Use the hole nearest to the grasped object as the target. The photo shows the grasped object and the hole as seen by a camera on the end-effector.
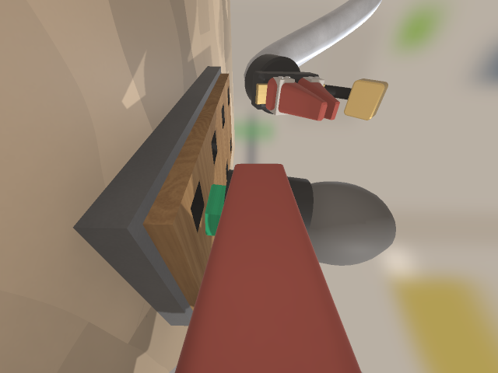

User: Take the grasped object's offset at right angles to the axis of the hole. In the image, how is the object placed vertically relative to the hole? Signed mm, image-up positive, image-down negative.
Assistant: -1.1 mm
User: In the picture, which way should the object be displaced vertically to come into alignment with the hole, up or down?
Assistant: Up
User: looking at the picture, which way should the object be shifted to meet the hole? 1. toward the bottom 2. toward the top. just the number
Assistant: 2
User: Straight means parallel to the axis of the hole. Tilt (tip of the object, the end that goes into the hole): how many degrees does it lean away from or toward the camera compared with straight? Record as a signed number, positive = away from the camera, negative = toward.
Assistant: -5°
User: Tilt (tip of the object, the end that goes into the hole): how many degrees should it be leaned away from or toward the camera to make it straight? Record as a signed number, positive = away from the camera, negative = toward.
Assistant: 5°
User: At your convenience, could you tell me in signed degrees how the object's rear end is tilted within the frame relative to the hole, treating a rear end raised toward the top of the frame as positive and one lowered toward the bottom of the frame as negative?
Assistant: -5°
